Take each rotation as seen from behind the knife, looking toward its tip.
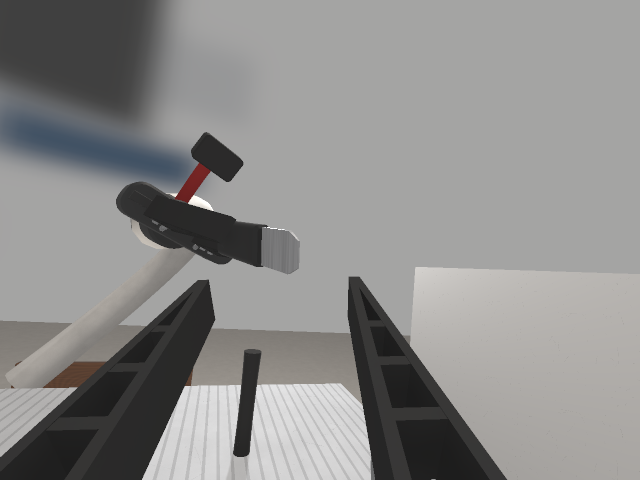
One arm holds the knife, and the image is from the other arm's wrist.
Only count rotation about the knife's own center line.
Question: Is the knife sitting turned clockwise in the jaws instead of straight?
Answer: Yes
